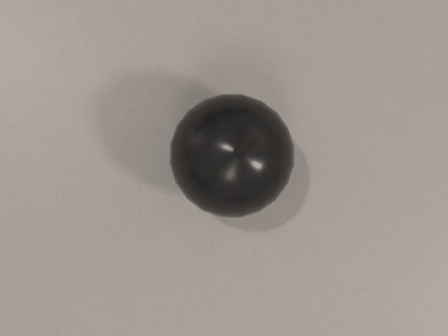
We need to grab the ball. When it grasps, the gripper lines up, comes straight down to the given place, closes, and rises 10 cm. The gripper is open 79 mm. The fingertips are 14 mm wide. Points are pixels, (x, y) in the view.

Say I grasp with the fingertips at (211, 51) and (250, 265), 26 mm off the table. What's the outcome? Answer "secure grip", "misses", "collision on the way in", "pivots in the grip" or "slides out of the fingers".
secure grip
